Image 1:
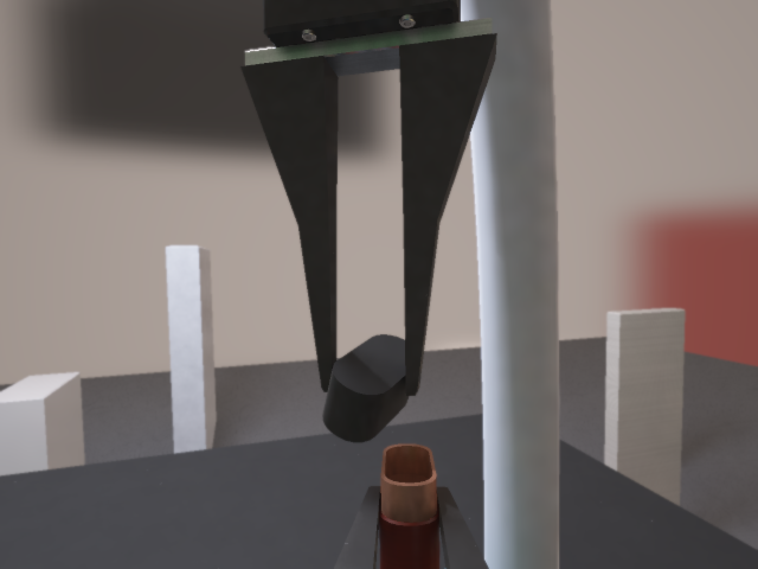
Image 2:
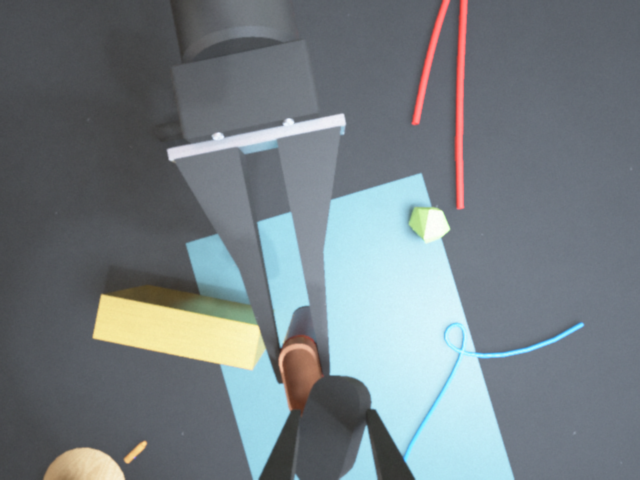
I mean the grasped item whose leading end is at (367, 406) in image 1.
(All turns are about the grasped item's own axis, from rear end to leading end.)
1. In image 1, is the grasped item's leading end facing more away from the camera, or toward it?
away
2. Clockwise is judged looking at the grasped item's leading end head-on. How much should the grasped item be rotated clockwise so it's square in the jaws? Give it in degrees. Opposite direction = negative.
21
